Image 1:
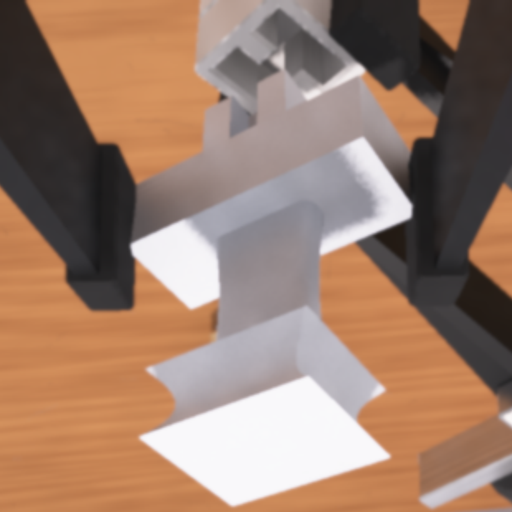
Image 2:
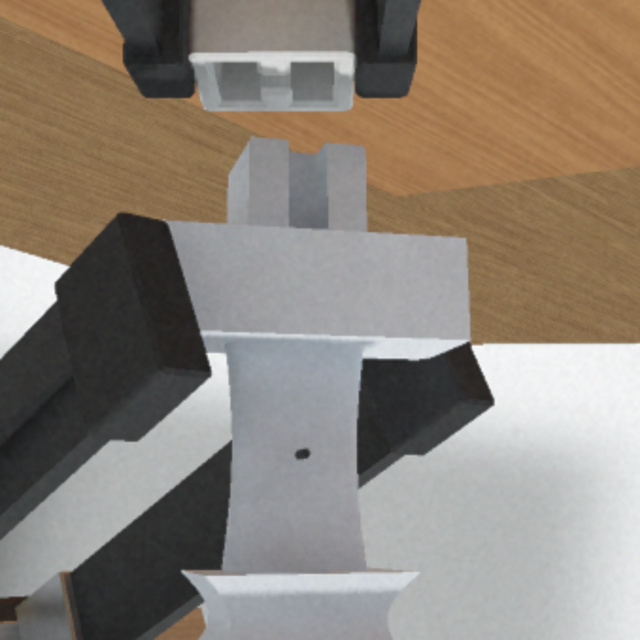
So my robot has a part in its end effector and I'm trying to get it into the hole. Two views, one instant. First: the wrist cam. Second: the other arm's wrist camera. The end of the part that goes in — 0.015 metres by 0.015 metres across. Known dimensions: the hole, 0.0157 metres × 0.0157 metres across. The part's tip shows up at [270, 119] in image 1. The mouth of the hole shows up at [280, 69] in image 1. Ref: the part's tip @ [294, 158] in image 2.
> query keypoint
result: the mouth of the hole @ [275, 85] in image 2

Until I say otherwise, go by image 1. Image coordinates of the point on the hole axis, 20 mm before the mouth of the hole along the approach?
[280, 151]

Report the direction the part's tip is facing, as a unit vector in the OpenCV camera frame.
[-0.01, -0.82, 0.57]

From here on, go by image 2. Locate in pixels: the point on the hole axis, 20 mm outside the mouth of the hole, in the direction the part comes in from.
[274, 231]

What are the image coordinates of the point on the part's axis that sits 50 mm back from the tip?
[294, 555]

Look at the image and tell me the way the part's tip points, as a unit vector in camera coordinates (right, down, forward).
[-0.01, -0.96, 0.26]

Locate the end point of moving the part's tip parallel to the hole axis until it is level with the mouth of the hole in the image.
[294, 85]

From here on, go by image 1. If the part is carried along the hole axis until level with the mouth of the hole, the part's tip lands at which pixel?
[270, 79]

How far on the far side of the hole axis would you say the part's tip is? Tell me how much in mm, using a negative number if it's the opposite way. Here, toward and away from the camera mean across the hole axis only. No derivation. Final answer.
2.0

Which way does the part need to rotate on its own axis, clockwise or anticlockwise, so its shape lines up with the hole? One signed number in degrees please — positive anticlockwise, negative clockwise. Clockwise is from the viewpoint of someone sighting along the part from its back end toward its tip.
15

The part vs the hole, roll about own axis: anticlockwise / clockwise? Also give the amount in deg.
clockwise, 15 degrees

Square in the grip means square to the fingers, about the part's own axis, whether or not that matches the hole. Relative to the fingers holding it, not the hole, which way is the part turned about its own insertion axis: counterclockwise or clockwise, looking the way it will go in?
Counterclockwise

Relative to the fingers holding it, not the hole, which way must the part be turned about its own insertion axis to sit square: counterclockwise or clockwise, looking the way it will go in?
Clockwise

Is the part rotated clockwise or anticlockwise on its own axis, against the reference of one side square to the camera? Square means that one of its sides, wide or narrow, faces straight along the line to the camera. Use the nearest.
anticlockwise

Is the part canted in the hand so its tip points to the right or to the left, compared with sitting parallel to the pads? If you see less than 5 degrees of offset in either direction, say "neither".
neither
